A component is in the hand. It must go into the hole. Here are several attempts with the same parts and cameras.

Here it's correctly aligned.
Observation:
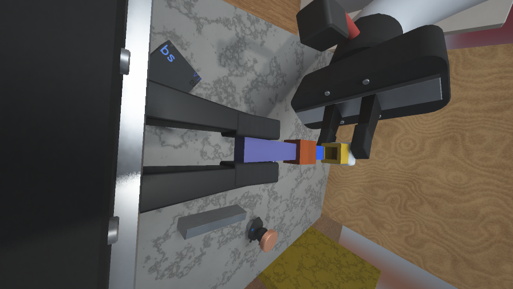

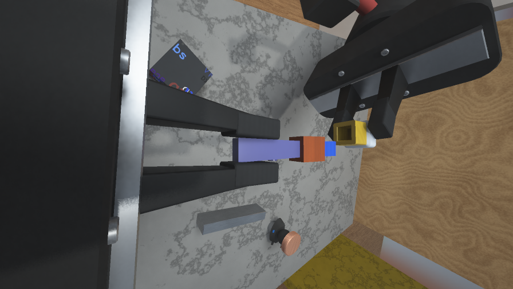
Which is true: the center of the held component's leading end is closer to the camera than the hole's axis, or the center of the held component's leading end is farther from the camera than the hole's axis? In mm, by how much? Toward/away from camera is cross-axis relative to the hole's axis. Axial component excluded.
Farther, 1 mm
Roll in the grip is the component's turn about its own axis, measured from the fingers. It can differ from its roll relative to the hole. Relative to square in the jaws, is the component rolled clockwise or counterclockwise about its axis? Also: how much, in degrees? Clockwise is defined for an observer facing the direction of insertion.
0°
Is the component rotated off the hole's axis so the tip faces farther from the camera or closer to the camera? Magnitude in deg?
Closer, 3°
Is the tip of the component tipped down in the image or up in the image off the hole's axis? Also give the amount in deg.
Up, 3°
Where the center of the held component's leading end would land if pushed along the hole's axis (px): (340, 149)
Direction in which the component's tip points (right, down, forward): [0.89, 0.00, 0.46]

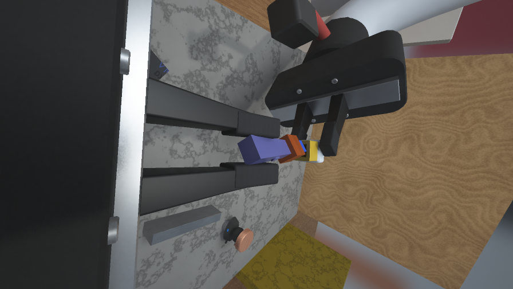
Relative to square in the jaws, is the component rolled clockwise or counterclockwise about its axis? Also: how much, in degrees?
Counterclockwise, 27°
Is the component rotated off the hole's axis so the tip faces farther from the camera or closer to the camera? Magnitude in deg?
Farther, 11°
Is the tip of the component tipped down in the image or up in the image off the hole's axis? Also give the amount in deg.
Up, 2°
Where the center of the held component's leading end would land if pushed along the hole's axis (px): (300, 148)
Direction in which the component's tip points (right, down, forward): [0.54, 0.00, 0.84]
